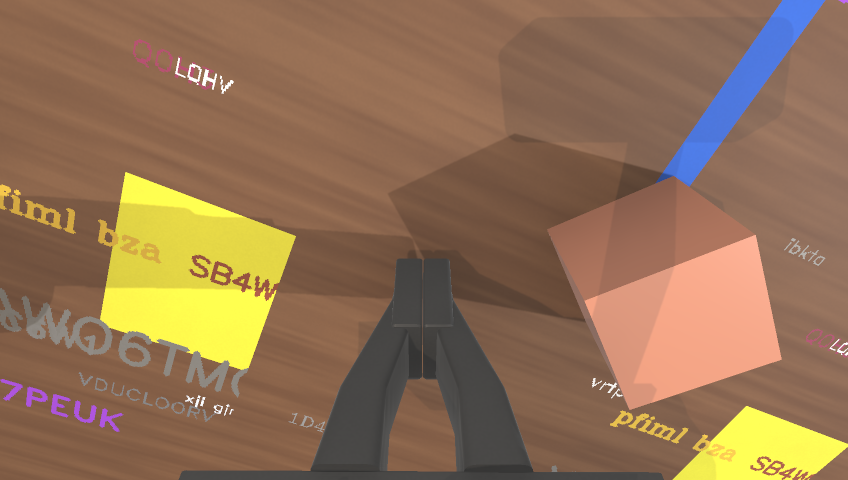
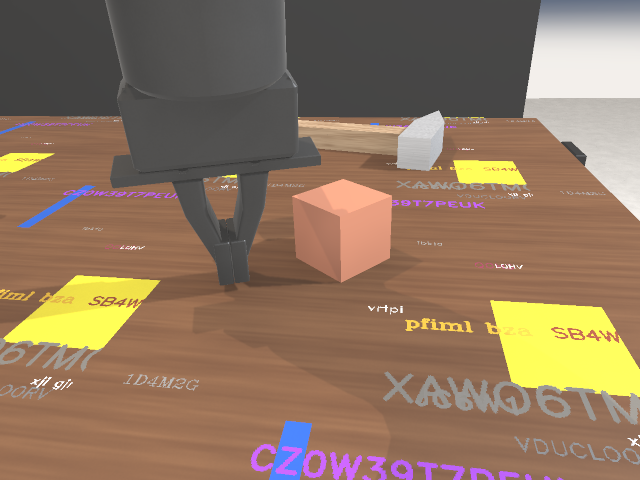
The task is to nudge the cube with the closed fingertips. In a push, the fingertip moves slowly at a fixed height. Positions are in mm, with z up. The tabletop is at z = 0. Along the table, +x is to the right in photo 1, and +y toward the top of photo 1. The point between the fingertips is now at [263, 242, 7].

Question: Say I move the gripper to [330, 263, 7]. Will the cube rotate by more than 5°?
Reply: Yes.

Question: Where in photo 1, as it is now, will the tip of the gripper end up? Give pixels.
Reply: [635, 228]

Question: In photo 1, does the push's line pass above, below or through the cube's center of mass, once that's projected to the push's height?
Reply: Above it
